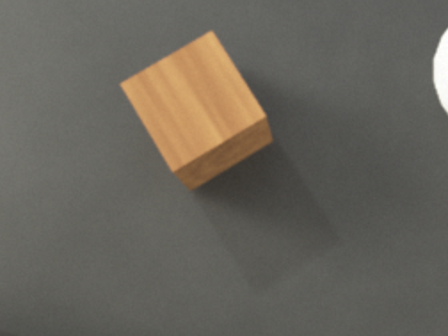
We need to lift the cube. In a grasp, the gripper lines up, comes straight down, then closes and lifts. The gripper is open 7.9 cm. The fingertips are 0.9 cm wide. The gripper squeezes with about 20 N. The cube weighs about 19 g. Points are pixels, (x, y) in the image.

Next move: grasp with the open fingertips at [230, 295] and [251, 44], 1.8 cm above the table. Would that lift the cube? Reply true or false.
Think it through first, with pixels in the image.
Way in: clear.
The fingers overlap it by 1.4 cm from their tips.
They only catch its edge, so the first finger pushes it aside.
Answer: false
